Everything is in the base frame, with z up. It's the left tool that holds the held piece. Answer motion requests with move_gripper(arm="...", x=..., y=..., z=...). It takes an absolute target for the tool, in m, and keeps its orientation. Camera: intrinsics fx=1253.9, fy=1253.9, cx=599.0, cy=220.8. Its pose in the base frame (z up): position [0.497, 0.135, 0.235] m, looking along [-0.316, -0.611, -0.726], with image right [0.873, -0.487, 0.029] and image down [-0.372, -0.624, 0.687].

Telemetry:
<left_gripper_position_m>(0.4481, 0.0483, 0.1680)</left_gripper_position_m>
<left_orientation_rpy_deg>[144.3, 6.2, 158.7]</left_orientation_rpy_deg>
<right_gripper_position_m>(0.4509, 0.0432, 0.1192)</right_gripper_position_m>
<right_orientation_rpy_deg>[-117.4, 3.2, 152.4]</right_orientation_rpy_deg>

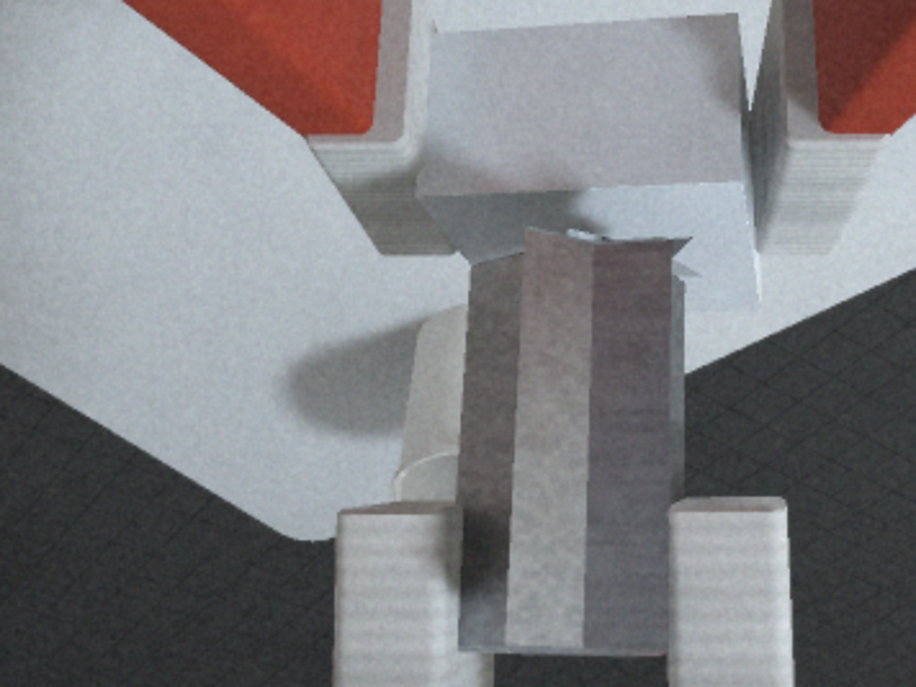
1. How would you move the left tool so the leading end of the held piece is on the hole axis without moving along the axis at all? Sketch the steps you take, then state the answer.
Now at (0.4481, 0.0483, 0.1680)
Move by (-0.0056, -0.0174, -0.0085)
x: 0.4481 - 0.0056 = 0.4425
y: 0.0483 - 0.0174 = 0.0309
z: 0.1680 - 0.0085 = 0.1595
Answer: move_gripper(arm="left", x=0.4425, y=0.0309, z=0.1595)
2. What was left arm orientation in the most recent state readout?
[144.3, 6.2, 158.7]
